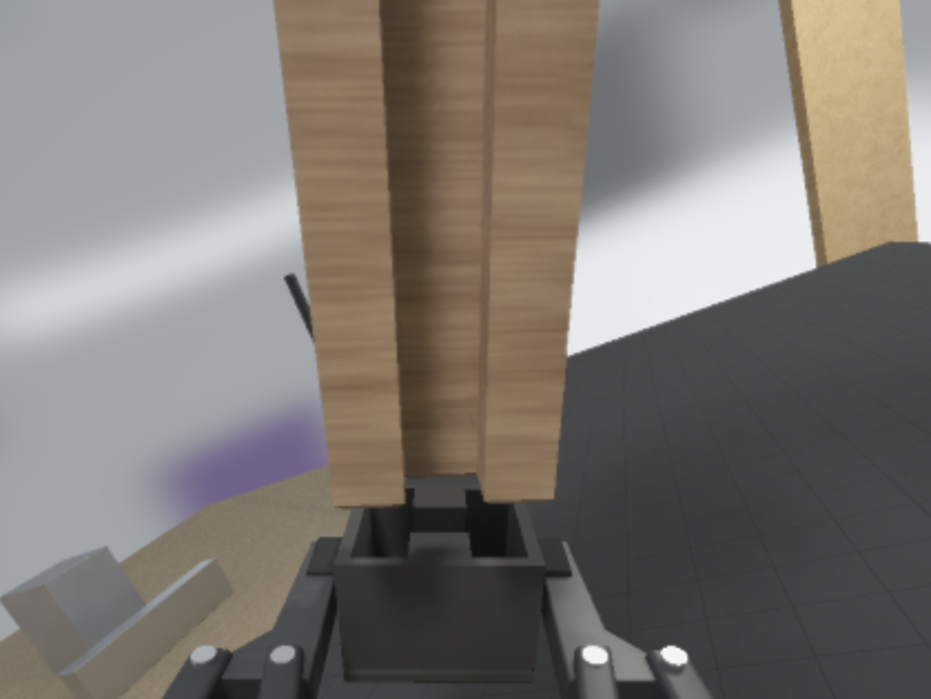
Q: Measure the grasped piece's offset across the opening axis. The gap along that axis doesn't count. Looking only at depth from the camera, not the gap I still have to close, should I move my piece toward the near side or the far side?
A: Toward the far side.
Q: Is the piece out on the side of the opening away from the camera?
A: No
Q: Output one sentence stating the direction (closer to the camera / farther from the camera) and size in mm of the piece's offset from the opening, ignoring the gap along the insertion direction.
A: The piece is 16.4 mm closer to the camera.
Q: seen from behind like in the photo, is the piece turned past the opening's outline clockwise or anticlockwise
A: anticlockwise
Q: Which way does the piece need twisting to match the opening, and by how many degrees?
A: Clockwise, 2.7°
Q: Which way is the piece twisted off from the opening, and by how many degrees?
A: Counterclockwise, 2.7°
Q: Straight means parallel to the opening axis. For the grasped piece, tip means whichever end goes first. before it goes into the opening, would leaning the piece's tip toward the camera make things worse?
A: no
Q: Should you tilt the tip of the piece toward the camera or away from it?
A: toward
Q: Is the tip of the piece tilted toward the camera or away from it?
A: away
